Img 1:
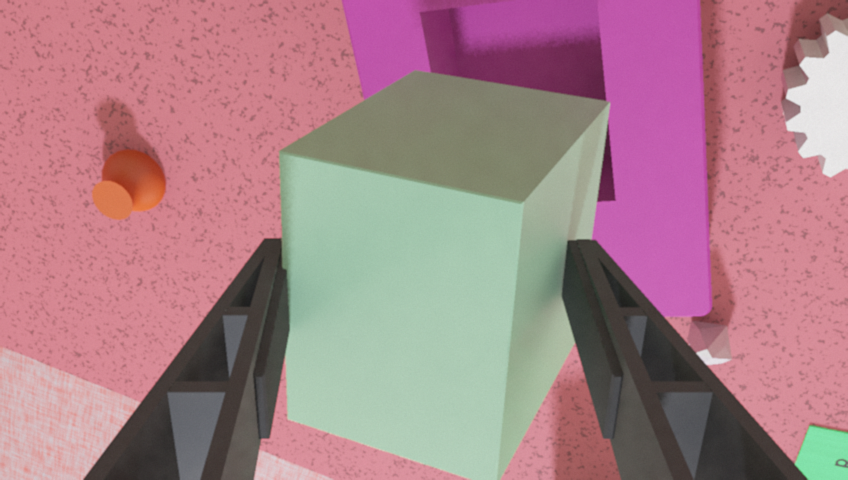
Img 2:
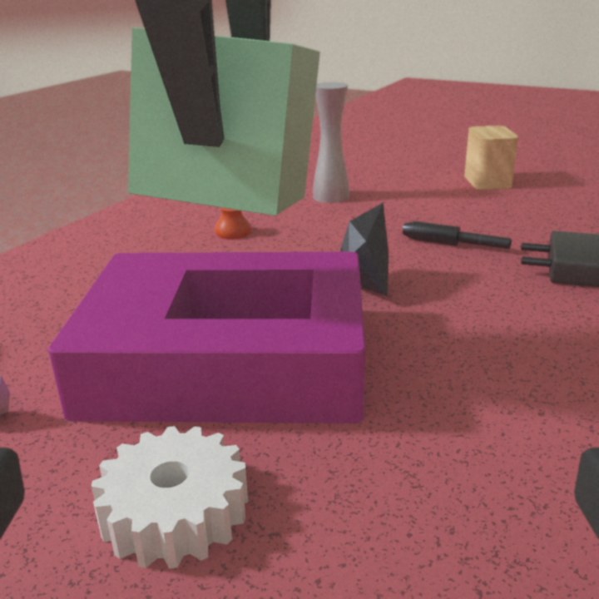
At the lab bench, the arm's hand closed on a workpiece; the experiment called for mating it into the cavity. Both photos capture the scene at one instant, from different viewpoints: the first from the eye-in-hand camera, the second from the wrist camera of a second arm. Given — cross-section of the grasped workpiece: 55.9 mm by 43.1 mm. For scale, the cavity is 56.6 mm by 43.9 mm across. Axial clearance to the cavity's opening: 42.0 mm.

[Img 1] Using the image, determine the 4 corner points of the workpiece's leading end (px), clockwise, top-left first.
(415, 69), (610, 101), (578, 336), (407, 291)

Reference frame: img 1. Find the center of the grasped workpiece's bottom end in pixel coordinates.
(499, 205)

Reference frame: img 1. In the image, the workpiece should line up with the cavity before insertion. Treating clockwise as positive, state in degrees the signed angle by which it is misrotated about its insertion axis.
+11°

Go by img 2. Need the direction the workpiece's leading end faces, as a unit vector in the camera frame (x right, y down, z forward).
[-0.10, 0.94, 0.32]

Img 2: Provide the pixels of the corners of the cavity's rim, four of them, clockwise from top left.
(186, 270), (313, 269), (310, 318), (164, 318)

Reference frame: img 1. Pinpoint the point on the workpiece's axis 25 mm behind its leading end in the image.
(457, 251)

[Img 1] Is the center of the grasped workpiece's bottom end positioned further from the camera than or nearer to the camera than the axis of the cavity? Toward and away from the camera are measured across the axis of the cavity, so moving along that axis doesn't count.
Further

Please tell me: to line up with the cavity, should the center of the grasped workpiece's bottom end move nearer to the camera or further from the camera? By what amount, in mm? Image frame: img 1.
5.2 mm nearer

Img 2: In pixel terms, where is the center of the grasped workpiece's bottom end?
(221, 195)

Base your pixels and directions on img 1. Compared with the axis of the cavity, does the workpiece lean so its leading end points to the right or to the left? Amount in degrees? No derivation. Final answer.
12° right

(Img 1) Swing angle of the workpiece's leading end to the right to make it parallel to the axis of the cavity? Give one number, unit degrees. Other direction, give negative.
-12

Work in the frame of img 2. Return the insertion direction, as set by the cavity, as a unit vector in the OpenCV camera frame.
[0.03, 0.88, 0.47]

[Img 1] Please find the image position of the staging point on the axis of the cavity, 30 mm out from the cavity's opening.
(502, 159)

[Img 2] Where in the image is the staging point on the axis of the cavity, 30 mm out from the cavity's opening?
(238, 224)

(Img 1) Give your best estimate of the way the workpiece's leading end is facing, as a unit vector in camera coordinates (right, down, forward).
[0.41, -0.39, 0.82]

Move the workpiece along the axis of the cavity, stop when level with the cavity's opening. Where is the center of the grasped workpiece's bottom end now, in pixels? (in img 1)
(524, 129)

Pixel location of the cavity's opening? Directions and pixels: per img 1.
(520, 109)

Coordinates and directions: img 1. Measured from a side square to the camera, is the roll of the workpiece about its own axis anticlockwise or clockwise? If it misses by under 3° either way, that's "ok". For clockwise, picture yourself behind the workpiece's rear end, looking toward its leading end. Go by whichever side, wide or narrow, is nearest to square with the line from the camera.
Anticlockwise

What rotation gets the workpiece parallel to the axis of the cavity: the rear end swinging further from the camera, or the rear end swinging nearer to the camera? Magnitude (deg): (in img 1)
2° further

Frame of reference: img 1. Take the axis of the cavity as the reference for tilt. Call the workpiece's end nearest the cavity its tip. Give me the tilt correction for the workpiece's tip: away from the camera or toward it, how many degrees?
Toward the camera, 2°

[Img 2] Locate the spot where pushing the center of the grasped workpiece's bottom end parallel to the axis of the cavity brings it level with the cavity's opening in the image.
(229, 292)

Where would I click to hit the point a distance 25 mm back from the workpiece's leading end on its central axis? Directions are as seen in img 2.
(225, 129)

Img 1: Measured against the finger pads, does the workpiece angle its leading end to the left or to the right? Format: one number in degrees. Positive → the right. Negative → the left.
25

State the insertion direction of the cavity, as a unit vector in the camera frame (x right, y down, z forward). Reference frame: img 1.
[0.23, -0.50, 0.83]

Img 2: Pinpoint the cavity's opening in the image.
(243, 292)
